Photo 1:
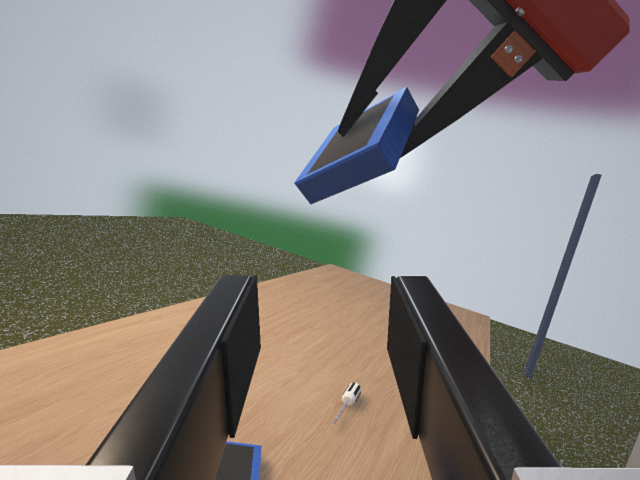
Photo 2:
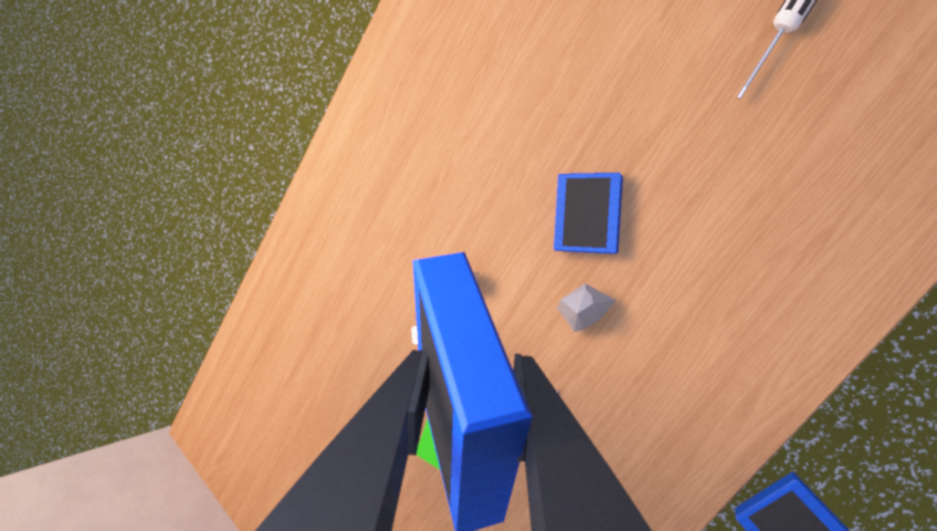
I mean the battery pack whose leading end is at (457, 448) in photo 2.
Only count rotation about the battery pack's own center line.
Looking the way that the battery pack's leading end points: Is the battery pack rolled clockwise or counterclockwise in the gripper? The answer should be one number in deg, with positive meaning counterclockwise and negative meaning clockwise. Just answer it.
19
